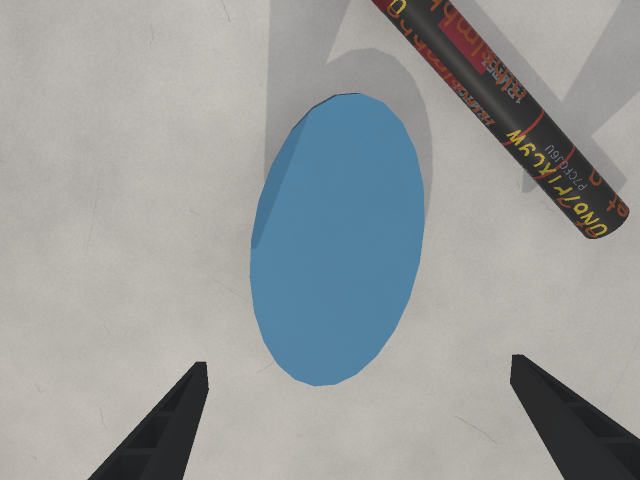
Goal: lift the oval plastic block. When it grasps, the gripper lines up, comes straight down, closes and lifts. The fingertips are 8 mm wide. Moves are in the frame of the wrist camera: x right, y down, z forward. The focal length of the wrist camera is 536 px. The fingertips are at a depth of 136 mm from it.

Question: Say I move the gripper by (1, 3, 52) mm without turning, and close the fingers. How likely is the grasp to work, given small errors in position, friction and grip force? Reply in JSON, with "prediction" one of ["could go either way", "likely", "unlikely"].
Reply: {"prediction": "could go either way"}
